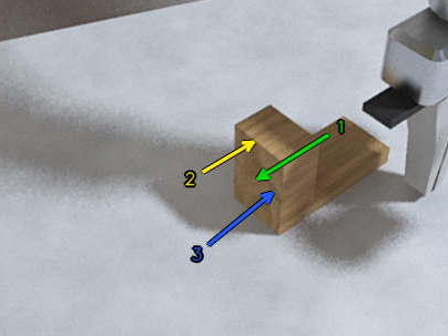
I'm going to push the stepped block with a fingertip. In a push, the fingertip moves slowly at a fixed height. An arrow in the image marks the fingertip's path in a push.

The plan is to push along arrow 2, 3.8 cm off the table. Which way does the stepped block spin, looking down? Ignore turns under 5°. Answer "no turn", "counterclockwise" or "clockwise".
clockwise

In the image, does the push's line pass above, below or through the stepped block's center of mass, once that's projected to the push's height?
Above it

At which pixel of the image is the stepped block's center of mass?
[294, 167]

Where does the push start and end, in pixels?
From [203, 171] to [253, 142]
